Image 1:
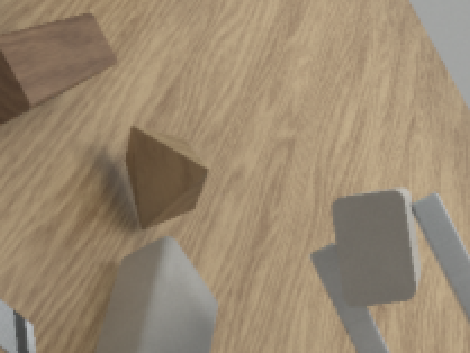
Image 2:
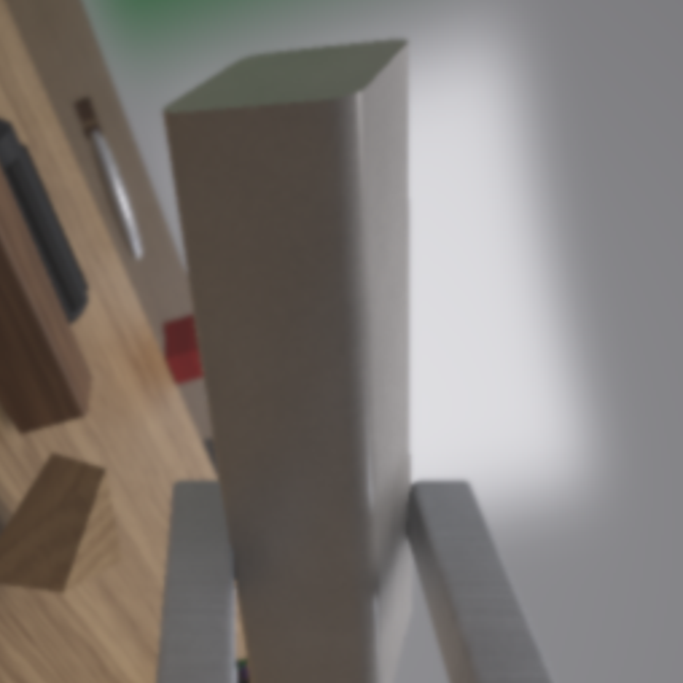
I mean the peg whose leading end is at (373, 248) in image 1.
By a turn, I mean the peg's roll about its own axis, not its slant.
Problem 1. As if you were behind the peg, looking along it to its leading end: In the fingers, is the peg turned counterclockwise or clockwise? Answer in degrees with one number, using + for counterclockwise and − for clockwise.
+19

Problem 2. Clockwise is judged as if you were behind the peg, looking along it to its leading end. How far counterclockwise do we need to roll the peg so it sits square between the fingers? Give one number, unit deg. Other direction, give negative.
-19

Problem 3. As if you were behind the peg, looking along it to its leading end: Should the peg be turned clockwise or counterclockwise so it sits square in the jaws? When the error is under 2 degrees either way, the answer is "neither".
Clockwise
